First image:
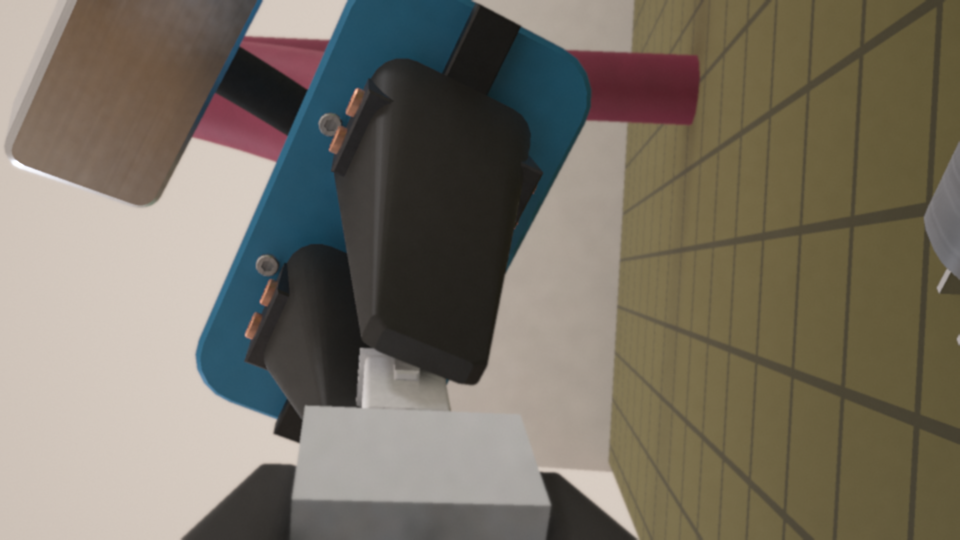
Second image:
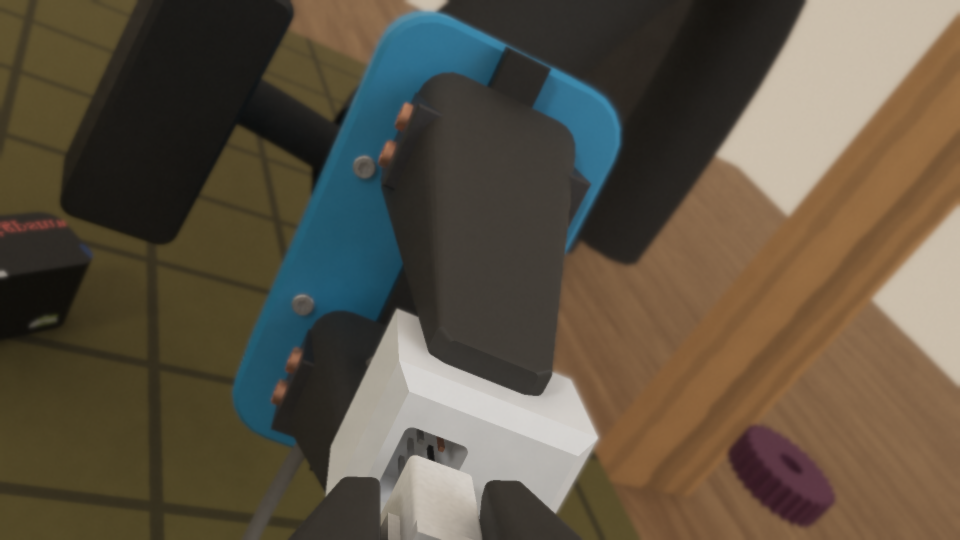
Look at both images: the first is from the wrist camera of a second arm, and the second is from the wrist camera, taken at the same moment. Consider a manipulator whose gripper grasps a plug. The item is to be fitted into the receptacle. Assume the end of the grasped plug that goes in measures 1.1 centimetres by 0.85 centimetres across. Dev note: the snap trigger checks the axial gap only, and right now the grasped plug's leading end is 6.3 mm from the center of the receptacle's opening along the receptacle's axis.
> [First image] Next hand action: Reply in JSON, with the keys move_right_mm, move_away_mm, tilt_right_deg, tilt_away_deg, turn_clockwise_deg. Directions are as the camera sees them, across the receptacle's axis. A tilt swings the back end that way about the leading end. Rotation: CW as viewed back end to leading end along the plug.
{"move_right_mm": 0.2, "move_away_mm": -0.1, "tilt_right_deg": 0, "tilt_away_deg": 0, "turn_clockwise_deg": 0}

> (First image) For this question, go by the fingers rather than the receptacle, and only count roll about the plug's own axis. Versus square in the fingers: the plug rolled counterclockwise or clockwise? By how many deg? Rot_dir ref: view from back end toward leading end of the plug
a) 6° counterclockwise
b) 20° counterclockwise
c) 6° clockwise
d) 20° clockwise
d
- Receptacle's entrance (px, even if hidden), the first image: [409, 464]
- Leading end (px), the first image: [406, 438]
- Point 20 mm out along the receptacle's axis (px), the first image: [403, 389]
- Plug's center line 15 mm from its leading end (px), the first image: [402, 385]
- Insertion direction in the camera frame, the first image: [0.12, 0.33, -0.94]
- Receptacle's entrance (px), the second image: [420, 473]
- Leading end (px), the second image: [424, 499]
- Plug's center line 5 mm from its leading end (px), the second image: [426, 523]
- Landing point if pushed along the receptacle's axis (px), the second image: [422, 472]
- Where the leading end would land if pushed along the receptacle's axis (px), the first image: [408, 465]

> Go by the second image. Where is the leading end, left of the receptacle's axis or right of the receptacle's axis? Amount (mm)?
Right, 0.2 mm
